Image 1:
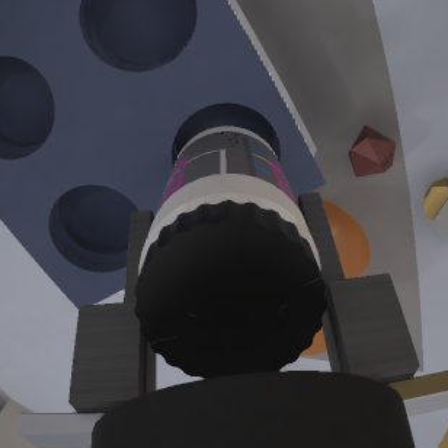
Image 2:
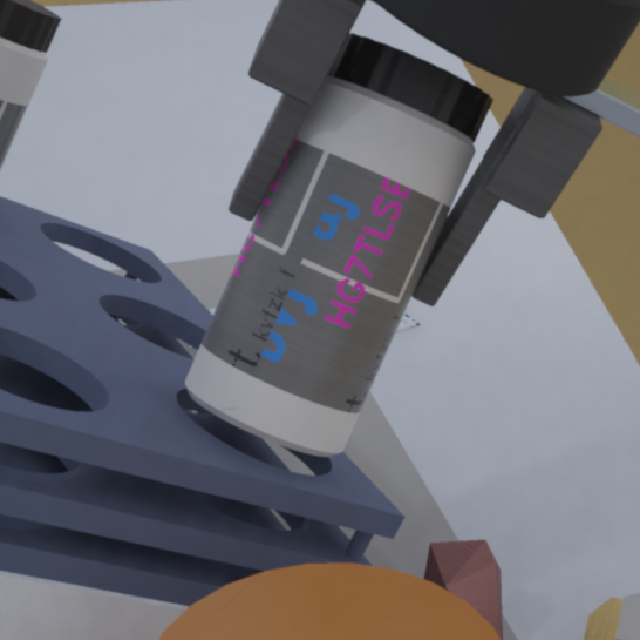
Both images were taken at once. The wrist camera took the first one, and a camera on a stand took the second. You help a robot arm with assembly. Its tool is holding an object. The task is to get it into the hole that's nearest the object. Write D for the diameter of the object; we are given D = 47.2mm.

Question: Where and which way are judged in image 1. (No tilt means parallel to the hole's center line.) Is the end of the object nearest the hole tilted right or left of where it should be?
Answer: right
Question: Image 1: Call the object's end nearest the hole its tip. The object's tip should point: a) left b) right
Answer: a
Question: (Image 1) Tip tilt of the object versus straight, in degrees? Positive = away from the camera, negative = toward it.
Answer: +6°
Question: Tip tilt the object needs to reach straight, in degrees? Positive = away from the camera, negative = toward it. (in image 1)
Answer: -6°
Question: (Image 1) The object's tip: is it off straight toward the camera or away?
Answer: Away, by 6°.
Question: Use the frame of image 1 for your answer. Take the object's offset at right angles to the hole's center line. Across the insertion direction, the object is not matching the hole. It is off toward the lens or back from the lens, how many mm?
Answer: Back from the lens, 8.3 mm.
